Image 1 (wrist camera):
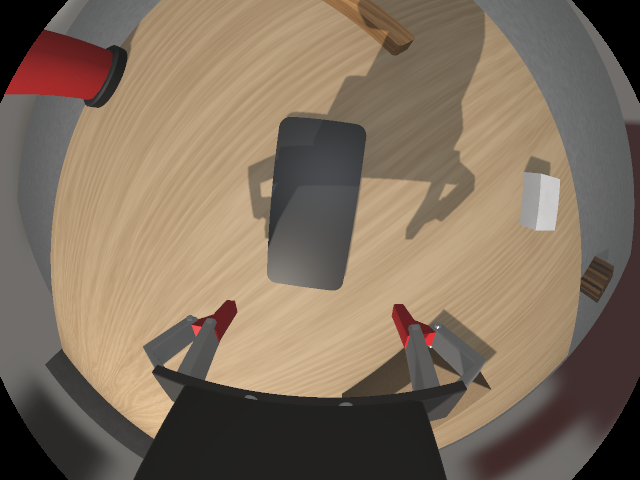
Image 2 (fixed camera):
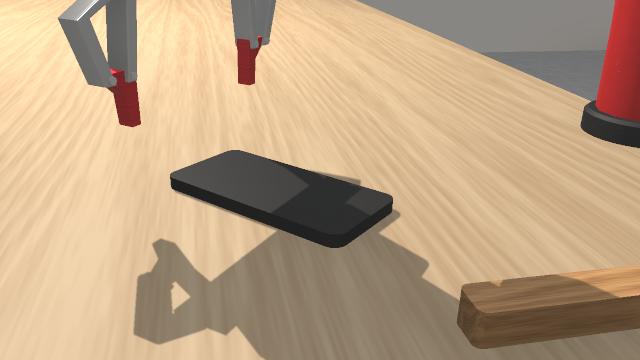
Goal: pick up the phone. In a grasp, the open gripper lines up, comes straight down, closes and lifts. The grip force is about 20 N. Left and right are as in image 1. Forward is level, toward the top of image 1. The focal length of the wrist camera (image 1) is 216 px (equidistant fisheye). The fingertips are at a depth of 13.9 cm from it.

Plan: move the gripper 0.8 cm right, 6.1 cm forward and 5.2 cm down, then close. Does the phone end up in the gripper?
Yes.

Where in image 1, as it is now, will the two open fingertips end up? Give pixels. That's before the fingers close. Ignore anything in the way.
[260, 208] and [393, 209]
